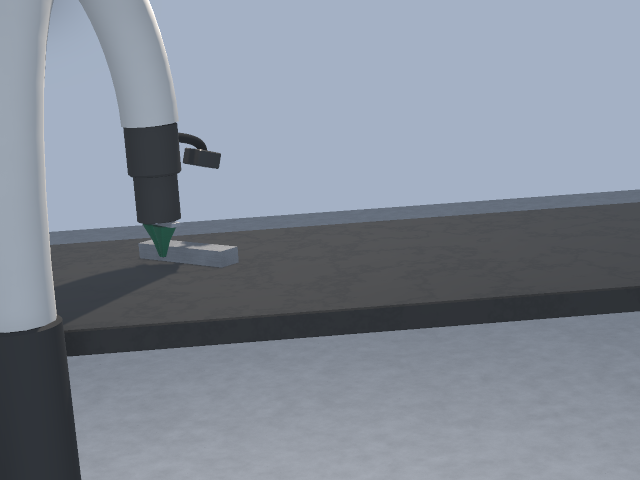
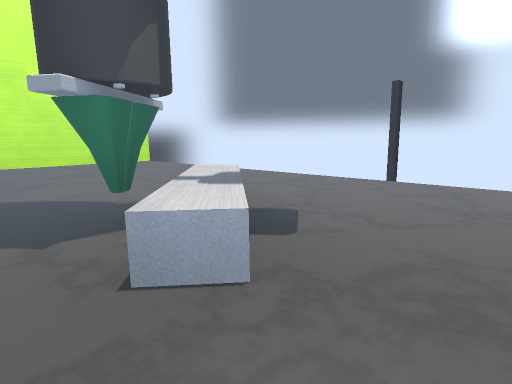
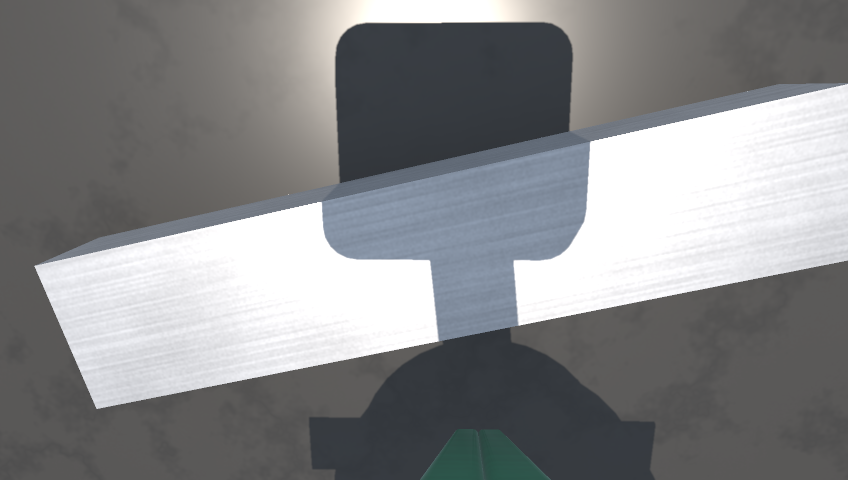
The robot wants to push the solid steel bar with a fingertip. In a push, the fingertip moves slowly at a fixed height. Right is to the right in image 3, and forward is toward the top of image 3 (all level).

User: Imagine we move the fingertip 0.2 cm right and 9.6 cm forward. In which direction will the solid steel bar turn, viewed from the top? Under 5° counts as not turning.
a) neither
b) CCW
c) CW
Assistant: b
